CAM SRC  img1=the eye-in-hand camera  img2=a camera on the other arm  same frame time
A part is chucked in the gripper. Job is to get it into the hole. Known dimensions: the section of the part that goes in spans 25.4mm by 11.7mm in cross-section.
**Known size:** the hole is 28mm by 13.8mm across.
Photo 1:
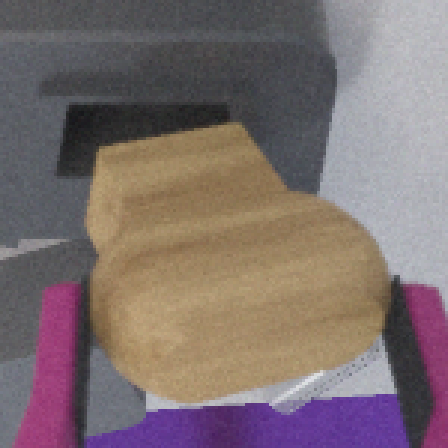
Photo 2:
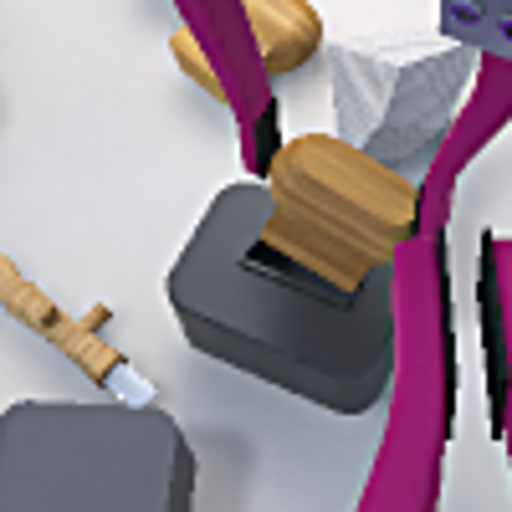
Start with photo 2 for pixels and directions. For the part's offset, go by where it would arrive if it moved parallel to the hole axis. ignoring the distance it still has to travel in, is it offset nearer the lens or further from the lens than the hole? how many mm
nearer the lens, 1 mm
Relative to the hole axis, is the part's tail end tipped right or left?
Right
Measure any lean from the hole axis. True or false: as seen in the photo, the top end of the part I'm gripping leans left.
False
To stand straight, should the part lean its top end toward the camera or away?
away
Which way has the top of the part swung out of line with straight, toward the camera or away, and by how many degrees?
Toward the camera, 6°
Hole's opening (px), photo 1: (147, 141)
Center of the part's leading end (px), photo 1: (167, 168)
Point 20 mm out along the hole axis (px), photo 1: (147, 239)
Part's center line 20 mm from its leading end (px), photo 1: (218, 256)
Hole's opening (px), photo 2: (306, 255)
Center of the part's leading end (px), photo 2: (314, 247)
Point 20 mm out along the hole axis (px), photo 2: (299, 216)
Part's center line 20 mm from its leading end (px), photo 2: (338, 213)
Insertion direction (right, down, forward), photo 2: [0.03, 0.45, 0.89]
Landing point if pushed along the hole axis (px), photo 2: (316, 259)
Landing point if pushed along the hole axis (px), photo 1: (166, 140)
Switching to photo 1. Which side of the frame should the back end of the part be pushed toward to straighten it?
Left
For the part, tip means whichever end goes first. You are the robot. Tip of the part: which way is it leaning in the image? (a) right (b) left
b
